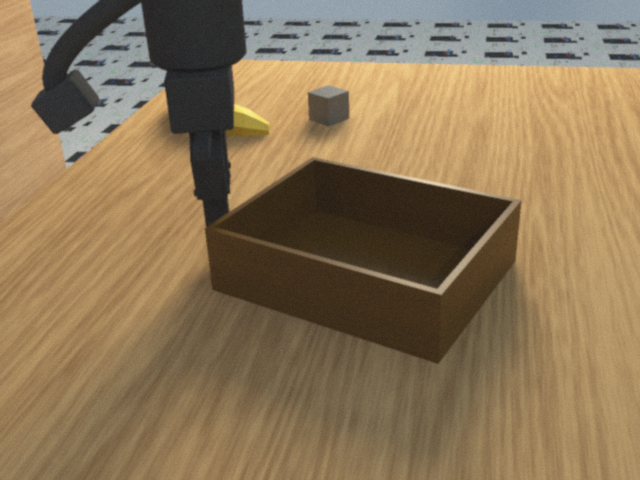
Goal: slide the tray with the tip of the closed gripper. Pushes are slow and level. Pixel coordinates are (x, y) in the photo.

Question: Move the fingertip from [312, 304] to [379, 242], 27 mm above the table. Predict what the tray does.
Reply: It slides, and turns counterclockwise by about 15° (seen from above).
